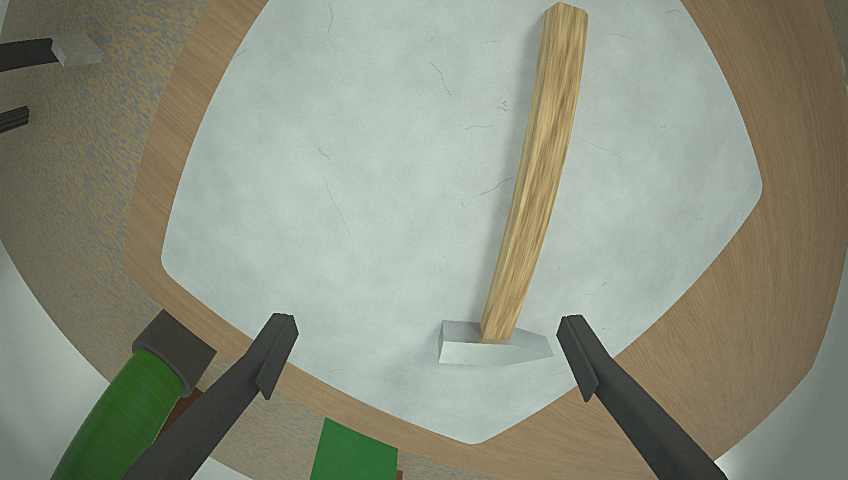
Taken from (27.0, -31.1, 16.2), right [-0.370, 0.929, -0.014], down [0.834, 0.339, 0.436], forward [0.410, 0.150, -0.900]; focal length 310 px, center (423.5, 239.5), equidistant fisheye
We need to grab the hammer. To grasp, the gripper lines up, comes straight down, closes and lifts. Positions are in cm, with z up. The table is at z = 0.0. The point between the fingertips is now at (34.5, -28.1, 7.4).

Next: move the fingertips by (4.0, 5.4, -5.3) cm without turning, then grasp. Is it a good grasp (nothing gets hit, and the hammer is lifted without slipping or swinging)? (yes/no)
no
